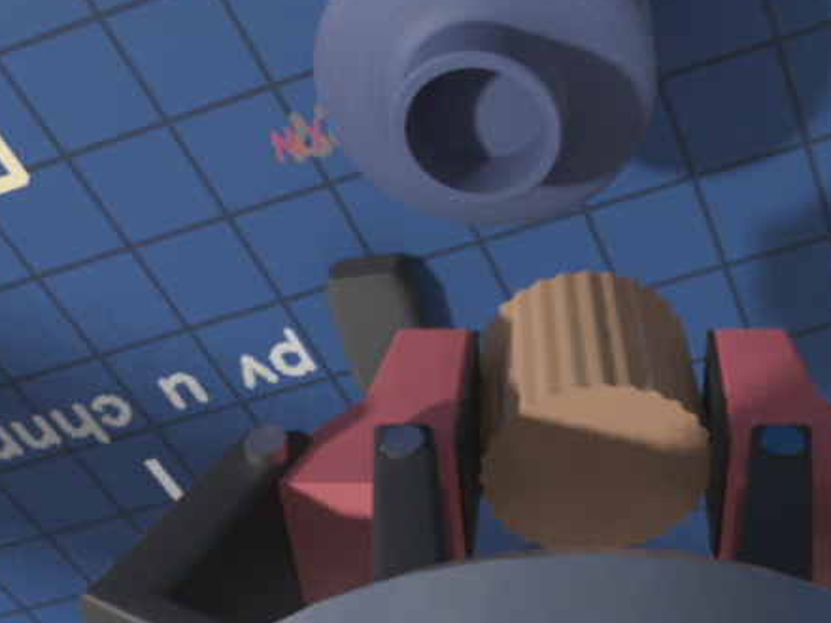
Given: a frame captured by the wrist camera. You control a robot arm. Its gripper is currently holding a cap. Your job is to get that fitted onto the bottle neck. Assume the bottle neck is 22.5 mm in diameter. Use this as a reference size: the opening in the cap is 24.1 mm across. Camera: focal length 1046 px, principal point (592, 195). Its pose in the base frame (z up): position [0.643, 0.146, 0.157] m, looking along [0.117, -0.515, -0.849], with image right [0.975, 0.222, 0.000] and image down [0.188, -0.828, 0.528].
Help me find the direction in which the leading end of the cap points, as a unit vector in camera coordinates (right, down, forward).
[-0.09, -0.53, 0.84]
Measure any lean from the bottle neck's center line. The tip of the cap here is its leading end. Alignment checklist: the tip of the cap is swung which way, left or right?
left
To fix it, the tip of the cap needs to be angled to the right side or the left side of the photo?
It needs to be angled to the right side.
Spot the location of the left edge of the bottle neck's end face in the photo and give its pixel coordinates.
(392, 125)
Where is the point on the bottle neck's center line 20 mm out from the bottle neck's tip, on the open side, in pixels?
(459, 218)
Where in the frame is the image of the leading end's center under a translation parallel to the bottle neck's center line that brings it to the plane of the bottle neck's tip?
(583, 342)
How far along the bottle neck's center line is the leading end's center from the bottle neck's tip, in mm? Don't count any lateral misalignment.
3 mm
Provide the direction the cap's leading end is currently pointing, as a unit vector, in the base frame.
[-0.09, -0.02, -1.00]
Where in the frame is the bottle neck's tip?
(476, 132)
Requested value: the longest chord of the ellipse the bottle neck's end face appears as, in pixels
169 px
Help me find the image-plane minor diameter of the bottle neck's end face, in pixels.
146 px
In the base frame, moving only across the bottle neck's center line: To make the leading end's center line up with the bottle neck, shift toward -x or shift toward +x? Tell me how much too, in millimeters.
-x, 21 mm
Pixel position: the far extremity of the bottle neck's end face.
(473, 203)
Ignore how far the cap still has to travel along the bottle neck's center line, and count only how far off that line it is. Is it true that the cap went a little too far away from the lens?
Yes
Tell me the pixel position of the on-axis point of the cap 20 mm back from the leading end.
(596, 457)
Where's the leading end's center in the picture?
(583, 354)
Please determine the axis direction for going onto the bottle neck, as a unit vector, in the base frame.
[0.00, 0.00, -1.00]
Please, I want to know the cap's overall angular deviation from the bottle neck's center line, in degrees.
5.0°
